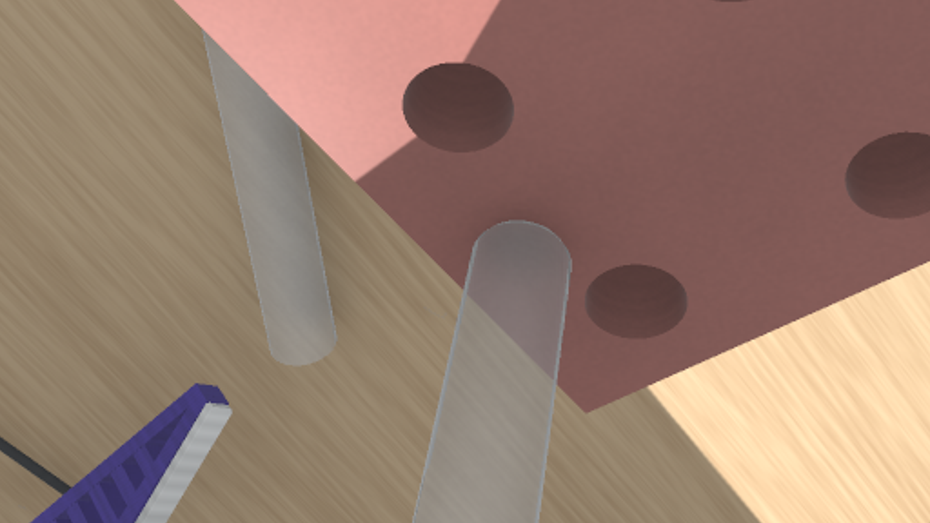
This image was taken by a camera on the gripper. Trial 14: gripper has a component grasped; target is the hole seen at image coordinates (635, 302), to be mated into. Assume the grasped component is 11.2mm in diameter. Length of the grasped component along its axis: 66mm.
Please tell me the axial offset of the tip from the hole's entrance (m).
0.001 m
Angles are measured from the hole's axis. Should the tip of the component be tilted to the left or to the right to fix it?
The tip should be tilted to the left.
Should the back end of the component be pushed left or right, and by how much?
Right, 4°
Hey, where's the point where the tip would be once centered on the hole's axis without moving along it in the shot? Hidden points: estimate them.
(636, 311)
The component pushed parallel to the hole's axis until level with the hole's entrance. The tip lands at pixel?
(523, 246)
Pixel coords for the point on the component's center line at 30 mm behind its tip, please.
(484, 471)
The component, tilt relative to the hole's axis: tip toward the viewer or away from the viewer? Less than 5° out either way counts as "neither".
neither
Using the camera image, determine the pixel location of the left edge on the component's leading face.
(477, 251)
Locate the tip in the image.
(522, 254)
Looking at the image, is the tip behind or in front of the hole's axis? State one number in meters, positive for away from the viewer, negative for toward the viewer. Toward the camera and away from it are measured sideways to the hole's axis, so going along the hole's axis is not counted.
-0.008
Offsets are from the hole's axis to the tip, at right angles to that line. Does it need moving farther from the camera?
Yes.
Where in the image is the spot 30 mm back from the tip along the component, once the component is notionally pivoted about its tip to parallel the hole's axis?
(507, 474)
